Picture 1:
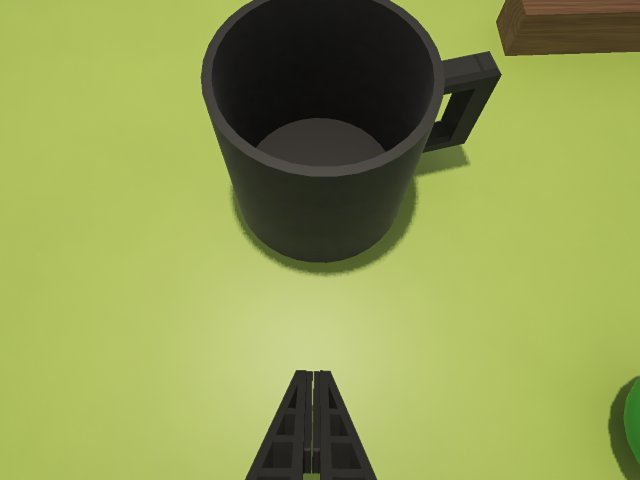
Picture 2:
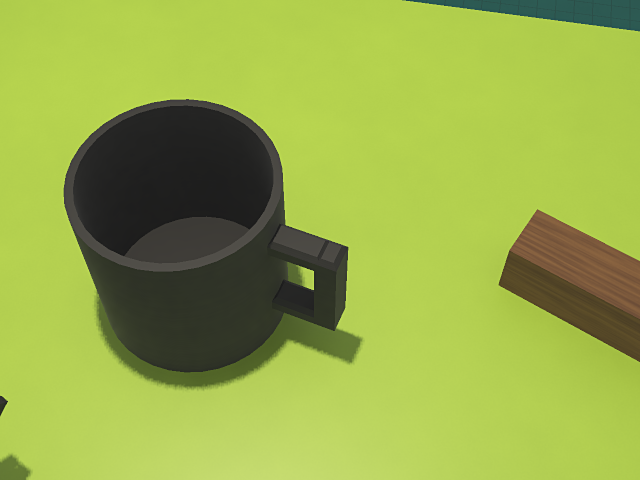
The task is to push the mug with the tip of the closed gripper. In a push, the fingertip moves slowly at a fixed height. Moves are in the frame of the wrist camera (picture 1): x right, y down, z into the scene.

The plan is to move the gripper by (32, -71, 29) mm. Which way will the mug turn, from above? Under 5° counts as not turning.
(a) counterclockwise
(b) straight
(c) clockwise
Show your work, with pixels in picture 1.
The push goes from (313, 380) to (397, 172).
In picture 1, it goes mostly up.
The center of mass is at (333, 145). Projected to the push's height, it's at (335, 124).
The push's line passes right of the center of mass.
Pushing up, right of the center of mass, turns it counterclockwise.
Answer: a
